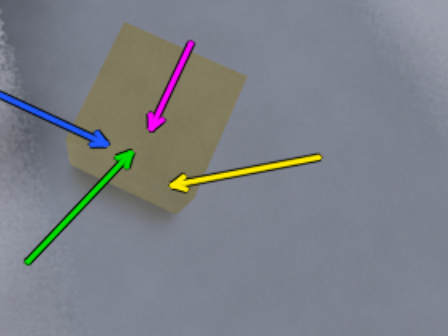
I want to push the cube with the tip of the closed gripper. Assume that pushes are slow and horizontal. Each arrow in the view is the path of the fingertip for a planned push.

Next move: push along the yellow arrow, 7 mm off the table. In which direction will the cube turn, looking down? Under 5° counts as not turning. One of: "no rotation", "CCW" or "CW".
CW
